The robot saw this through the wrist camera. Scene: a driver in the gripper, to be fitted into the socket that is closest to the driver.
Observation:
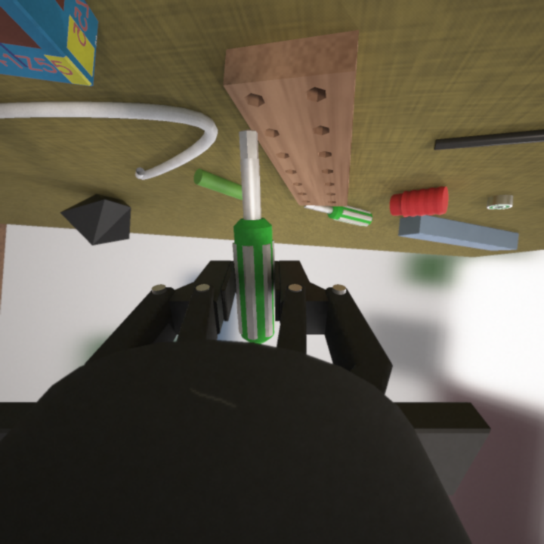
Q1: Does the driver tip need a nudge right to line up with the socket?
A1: Yes

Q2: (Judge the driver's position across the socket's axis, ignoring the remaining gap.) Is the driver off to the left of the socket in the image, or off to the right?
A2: It's off to the left.
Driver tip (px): (248, 131)

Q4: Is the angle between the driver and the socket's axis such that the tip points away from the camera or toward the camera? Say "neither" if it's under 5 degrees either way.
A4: Toward

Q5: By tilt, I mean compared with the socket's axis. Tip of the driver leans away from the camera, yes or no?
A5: No

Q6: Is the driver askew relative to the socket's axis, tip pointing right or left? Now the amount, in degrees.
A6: Left, 9 degrees

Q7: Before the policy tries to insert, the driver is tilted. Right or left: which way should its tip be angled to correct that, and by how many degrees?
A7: Right, 9 degrees
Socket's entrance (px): (254, 100)
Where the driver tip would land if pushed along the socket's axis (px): (250, 101)
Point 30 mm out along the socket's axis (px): (247, 179)
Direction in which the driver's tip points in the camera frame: [-0.02, -0.95, -0.32]

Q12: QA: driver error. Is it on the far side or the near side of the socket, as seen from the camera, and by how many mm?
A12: Far side, 1 mm
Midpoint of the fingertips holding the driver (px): (255, 274)
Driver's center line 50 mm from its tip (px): (254, 256)
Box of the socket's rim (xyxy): [244, 93, 264, 106]
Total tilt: 19 degrees
